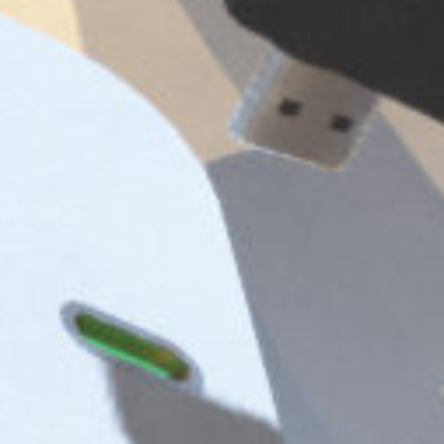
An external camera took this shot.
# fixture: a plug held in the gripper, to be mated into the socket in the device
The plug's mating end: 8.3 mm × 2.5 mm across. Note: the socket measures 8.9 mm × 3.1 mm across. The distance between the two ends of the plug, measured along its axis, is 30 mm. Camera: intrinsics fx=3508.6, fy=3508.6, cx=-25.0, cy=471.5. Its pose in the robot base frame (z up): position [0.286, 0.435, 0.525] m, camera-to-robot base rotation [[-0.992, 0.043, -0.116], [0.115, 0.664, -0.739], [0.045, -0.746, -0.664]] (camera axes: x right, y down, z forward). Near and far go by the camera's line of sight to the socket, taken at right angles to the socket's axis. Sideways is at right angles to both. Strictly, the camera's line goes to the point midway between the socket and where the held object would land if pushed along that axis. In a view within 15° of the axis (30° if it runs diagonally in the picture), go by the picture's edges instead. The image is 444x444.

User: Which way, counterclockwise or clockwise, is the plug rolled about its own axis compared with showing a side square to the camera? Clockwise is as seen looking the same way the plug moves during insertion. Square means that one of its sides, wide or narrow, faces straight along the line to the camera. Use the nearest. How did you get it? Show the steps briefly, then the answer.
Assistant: Across its tip, its midline runs from [227, 132] to [343, 166]
Square to the camera, that would run from [227, 117] to [344, 181]
So it's rolled about 28° counterclockwise
=> Counterclockwise
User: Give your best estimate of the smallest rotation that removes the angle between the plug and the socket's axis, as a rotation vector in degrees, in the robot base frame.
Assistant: [-4, -8, -3]
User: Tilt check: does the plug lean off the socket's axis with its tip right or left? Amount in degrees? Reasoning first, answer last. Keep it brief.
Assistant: Tip at [285, 149]
10 mm back along its center line: [360, 13]
If it were straight, that would be at [383, 29]
The difference has a component of 28.1 px left
At about 16.76 px/mm, that's 28.1 / 16.76 = 1.7 mm
Its tail end leans asin(1.7 / 10) = 10° that way, so its tip points right
=> Right, 10°
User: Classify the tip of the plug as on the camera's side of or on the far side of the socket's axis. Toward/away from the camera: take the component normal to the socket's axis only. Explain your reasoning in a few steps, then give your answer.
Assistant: Tip at [285, 149], socket at [132, 348]
Gap along the axis ≈ 15.4 mm
Pushed straight in, it lands at [144, 322]
Its miss has a component of 27.9 px away from the camera
Scale that way ≈ 7.4 px/mm
Offset = 27.9 / 7.4 = 3.8 mm
=> Far side
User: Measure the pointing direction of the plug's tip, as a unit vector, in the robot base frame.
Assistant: [0.37, 0.09, -0.92]
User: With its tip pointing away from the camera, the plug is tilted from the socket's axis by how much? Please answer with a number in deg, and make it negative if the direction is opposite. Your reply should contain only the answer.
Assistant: 0
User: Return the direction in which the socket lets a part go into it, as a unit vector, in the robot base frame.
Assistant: [0.50, 0.00, -0.86]
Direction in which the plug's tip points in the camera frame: [-0.40, 0.76, 0.51]
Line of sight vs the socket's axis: 62°
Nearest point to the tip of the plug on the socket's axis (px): [275, 173]
